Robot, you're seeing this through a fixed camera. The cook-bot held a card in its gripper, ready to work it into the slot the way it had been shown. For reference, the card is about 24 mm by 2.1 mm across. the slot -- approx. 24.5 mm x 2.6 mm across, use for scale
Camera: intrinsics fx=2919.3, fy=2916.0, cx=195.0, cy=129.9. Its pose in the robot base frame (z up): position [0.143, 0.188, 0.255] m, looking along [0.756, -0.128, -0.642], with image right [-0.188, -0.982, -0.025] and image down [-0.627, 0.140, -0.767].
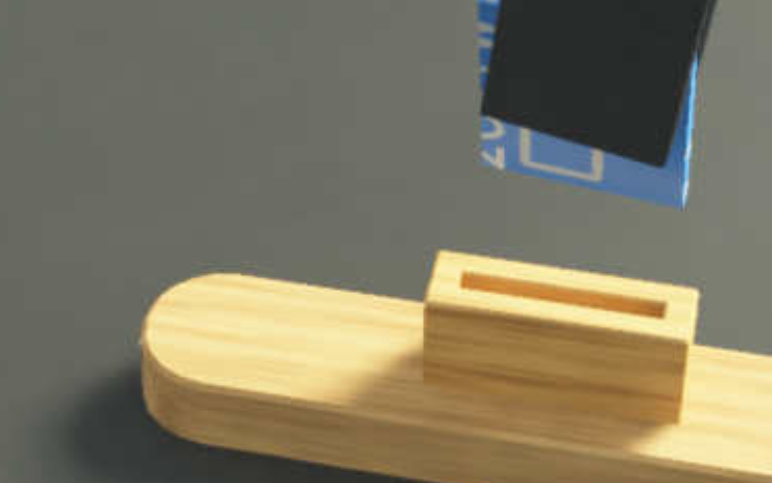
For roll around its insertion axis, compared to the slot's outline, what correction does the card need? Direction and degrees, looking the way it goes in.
Counterclockwise 5.4°

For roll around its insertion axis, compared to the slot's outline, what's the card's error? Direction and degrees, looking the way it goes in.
Clockwise 5.4°

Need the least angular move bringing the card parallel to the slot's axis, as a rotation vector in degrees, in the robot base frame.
[7, 14, 0]

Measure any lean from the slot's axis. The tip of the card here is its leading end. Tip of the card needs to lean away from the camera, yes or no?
No

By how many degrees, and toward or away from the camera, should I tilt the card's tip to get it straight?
15.1 degrees, toward the camera.

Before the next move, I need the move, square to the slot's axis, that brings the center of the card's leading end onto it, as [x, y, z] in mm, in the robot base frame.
[-4.9, 3.4, 0.0]

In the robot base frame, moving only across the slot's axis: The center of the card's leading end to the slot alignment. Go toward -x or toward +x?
-x

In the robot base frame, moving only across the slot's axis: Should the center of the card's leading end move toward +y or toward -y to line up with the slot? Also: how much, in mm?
3.4 mm +y

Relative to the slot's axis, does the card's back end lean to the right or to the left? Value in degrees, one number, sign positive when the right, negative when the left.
-1.9

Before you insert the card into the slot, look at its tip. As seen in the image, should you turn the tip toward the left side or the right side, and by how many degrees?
The left side, 1.9 degrees

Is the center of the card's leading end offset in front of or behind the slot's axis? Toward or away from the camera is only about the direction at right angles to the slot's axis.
Behind

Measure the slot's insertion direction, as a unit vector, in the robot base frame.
[0.00, 0.00, -1.00]

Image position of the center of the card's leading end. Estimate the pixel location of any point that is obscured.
(584, 180)

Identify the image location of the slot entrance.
(561, 294)

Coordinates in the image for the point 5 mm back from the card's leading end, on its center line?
(584, 156)

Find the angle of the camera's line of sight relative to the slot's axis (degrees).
47.0

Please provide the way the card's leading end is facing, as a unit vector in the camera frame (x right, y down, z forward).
[0.10, 0.58, 0.81]

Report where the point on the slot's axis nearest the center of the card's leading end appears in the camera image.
(567, 211)

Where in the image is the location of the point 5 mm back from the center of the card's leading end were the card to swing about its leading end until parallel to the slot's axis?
(586, 148)

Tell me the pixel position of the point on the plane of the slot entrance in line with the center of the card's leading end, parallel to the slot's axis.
(577, 262)

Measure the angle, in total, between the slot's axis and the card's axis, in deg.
15.2
